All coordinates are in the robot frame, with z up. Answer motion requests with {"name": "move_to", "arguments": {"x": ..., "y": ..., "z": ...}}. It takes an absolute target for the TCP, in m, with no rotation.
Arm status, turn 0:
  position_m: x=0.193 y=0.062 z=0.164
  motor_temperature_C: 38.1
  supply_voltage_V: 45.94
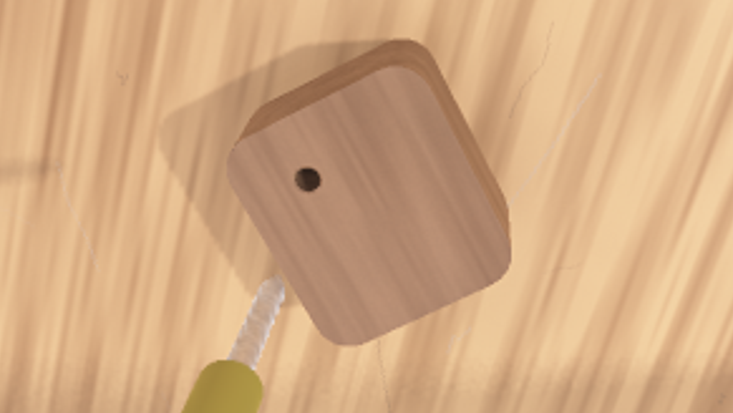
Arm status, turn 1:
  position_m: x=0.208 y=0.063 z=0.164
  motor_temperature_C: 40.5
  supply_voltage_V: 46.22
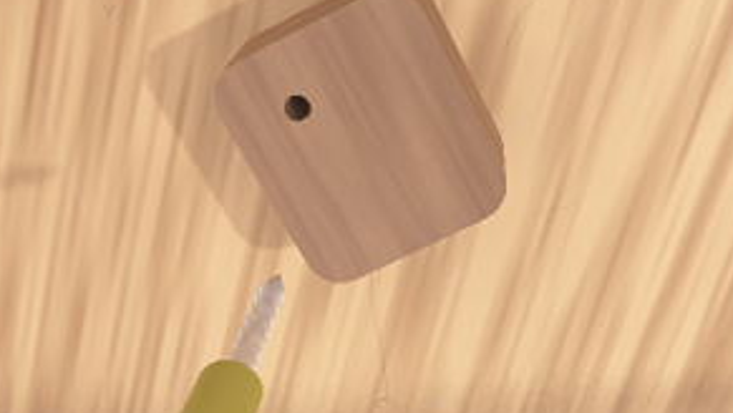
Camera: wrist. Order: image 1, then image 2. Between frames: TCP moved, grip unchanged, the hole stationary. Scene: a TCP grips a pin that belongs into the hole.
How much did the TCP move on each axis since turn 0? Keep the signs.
x=0.015 y=0.001 z=0.000
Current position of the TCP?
x=0.208 y=0.063 z=0.164
